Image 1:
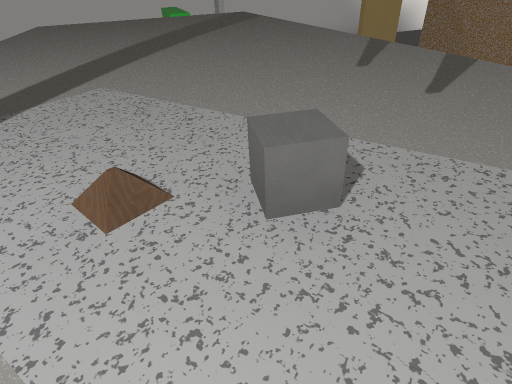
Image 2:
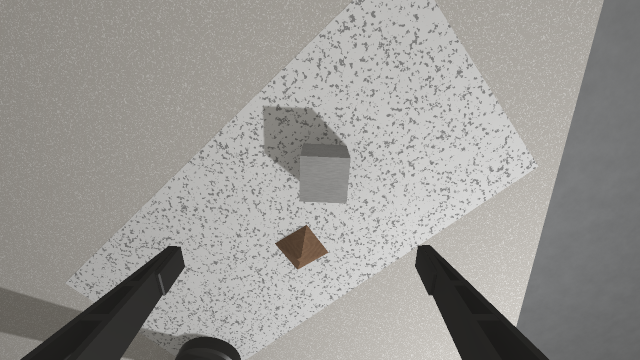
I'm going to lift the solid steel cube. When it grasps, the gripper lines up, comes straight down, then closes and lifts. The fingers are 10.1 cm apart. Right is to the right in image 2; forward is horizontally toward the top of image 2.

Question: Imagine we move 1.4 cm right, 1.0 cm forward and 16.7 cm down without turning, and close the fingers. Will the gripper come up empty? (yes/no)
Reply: yes
